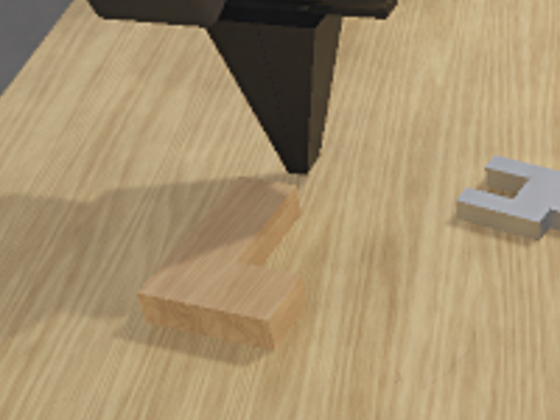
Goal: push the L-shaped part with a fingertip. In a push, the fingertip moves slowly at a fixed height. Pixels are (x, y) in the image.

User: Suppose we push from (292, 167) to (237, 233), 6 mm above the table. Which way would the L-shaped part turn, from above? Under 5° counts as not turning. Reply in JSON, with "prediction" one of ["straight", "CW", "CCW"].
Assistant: {"prediction": "CCW"}
